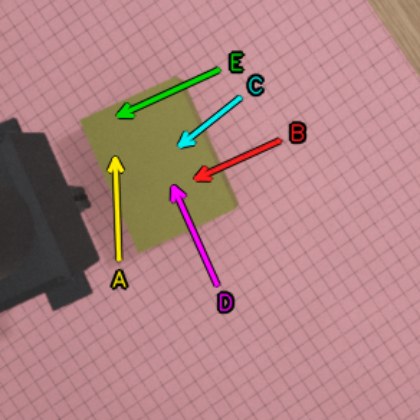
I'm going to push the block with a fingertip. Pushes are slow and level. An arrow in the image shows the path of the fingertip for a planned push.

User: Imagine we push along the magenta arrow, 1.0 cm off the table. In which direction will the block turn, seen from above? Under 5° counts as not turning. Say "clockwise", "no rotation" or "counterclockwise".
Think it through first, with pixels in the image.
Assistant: The push goes from (216, 284) to (173, 187).
In the image, it goes mostly up.
The center of mass is at (162, 163).
The push's line passes through the center of mass.
Pushing up, through the center of mass, slides it with almost no turn.
Answer: no rotation
